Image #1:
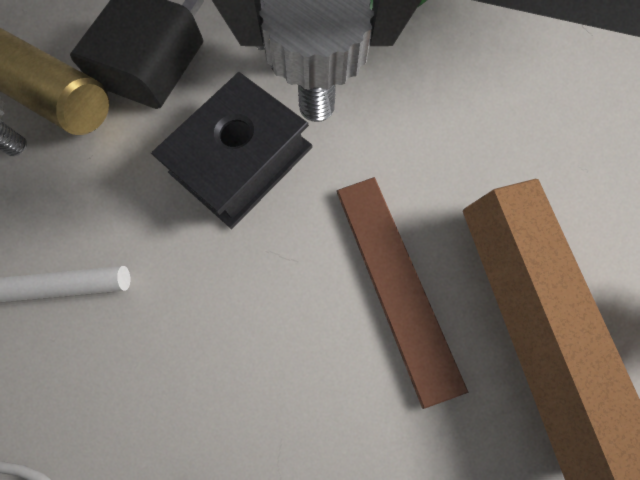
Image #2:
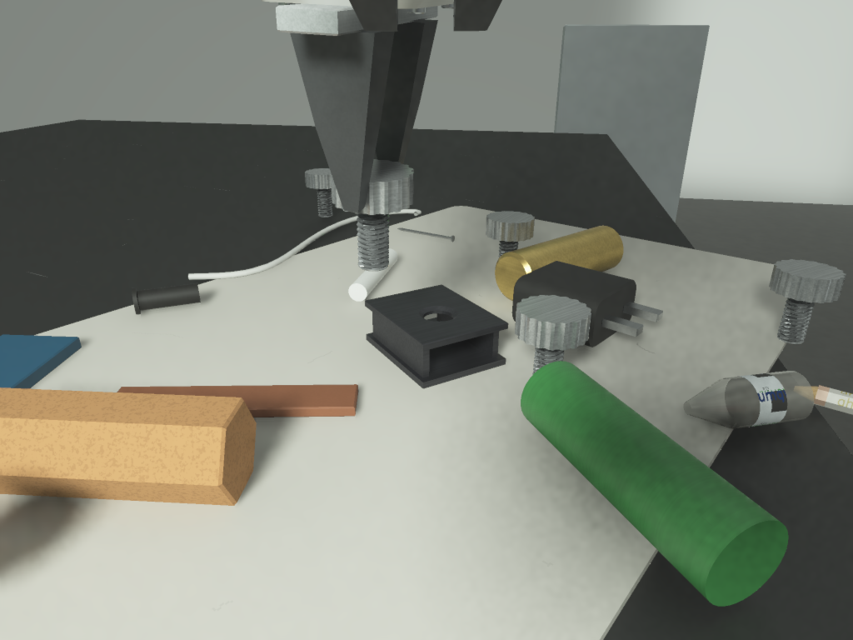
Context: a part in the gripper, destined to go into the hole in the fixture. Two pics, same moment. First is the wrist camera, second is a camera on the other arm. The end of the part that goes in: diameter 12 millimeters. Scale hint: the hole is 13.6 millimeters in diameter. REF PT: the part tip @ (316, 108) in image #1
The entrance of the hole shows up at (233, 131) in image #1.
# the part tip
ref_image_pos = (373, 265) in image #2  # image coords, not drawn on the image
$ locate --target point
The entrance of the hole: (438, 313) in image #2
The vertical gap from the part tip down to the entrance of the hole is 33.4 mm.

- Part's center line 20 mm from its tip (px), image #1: (316, 62)
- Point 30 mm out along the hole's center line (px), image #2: (439, 248)
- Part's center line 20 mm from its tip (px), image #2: (373, 214)
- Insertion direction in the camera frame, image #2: [-0.01, 0.91, 0.41]
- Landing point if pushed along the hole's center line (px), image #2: (375, 345)
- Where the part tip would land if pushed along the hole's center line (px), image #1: (323, 158)
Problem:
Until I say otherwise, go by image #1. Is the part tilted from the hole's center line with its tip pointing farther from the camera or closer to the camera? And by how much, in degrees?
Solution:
1° closer
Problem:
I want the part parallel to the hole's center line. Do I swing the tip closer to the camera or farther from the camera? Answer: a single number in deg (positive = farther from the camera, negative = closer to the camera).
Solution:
1
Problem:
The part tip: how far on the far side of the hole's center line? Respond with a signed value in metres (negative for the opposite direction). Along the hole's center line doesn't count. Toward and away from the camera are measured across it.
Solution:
-0.0256
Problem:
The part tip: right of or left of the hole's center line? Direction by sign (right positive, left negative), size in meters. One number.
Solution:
0.0321
